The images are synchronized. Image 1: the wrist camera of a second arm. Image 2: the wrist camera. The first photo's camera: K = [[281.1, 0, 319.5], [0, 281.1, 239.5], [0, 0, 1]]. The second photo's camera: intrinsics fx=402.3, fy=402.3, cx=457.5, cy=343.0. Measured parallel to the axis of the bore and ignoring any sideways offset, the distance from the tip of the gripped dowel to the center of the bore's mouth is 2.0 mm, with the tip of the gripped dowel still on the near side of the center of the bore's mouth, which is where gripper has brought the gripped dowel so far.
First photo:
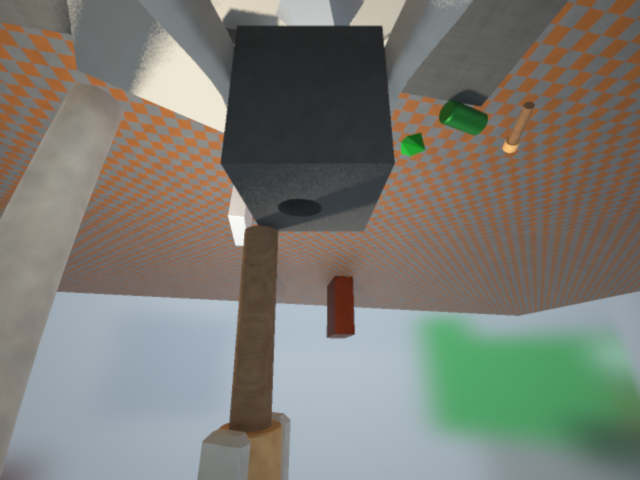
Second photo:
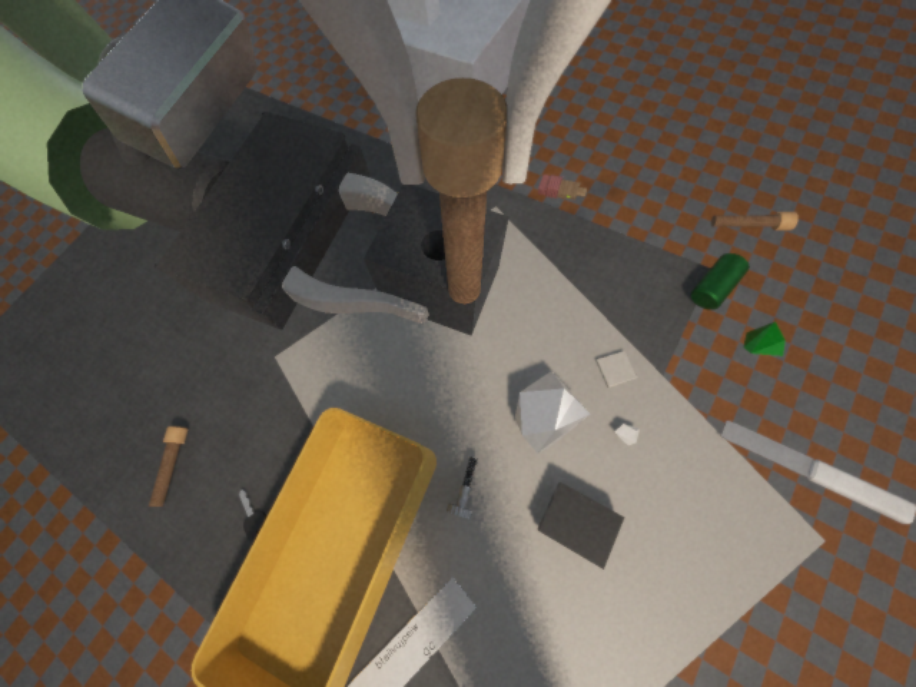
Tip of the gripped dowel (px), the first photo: (261, 231)
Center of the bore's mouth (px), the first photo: (300, 208)
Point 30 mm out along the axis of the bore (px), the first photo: (298, 302)
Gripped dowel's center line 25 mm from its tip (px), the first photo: (257, 297)
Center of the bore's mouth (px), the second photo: (438, 245)
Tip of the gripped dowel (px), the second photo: (464, 289)
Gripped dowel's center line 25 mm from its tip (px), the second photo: (463, 254)
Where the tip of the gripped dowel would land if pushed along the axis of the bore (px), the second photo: (464, 291)
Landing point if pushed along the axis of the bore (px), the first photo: (261, 226)

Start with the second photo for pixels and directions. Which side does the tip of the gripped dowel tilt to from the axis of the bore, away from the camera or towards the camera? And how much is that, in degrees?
2° towards

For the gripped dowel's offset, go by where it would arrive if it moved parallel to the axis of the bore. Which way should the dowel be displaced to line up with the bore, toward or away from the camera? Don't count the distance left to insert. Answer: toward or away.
away

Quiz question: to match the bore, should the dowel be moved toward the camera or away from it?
Away from it

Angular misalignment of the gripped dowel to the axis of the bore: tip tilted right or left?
Right

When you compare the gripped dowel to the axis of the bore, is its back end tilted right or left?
Left
